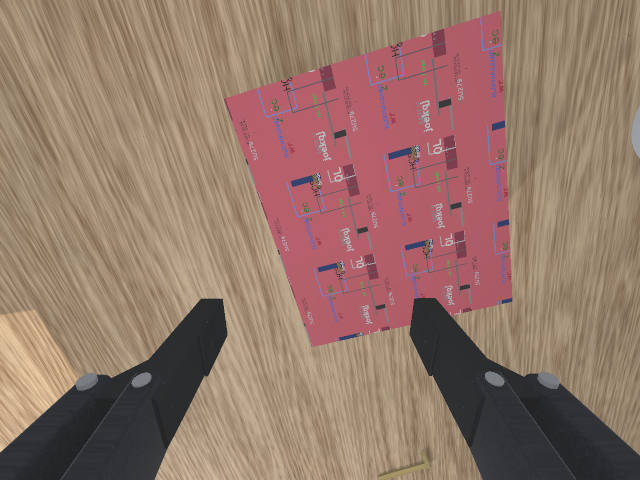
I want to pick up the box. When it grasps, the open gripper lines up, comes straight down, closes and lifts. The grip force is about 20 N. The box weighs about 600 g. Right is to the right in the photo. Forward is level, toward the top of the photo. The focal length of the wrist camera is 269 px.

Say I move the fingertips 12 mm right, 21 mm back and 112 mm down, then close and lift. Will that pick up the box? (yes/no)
no

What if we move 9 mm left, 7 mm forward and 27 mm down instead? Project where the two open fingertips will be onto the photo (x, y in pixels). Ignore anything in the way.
(224, 275) and (380, 274)

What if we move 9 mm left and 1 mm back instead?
(206, 319) and (391, 319)
